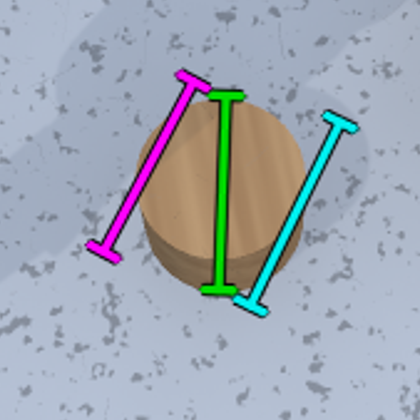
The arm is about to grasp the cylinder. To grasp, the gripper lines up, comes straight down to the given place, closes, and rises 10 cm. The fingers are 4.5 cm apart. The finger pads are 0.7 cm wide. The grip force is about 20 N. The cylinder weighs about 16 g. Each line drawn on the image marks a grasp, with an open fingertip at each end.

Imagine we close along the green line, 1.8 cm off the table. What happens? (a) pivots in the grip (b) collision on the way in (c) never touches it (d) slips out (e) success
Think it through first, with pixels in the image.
Open fingertips: (218, 290) and (226, 95)
Way in: clear.
The fingers overlap it by 0.8 cm from their tips.
Width at the pads: 3.5 cm
Once gripped, the pads press on it head-on.
Weight: about 16 g
Center of mass: (222, 197), 0.0 cm horizontally from the middle of where it's gripped
The pads can hold that.
Answer: e
